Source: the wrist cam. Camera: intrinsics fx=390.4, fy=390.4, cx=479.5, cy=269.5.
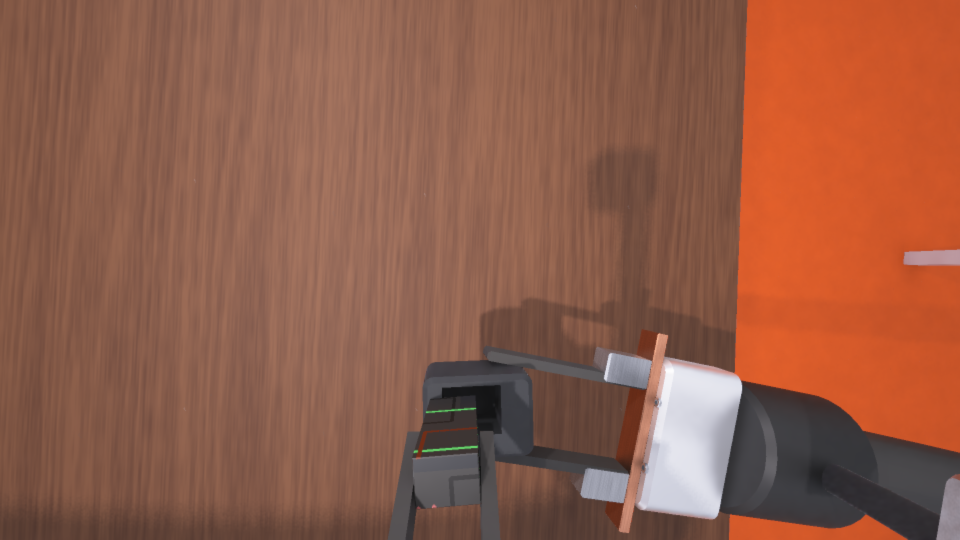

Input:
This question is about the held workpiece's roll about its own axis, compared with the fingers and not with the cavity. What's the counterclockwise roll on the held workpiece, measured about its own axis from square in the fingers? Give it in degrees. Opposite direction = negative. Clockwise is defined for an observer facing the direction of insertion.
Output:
4.2
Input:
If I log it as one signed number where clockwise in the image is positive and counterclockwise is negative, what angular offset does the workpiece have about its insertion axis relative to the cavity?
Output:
-2.6°
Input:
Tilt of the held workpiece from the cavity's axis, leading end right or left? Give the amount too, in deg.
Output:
Right, 3.0 degrees
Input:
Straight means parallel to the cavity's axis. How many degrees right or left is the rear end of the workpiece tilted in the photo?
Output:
3.0° left.
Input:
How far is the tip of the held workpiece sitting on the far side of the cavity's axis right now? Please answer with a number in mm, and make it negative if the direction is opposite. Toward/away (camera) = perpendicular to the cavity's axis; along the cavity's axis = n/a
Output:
0.3
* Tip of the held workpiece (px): (454, 414)
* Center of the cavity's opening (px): (471, 410)
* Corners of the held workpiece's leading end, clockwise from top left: (430, 398), (475, 395), (477, 430), (432, 433)
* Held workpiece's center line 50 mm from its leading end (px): (447, 472)
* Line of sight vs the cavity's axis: 19.9 degrees
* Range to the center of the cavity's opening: 18.7 cm
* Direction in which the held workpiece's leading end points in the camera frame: [-0.03, 0.00, 1.00]
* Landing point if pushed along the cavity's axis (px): (454, 413)
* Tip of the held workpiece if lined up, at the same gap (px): (472, 411)
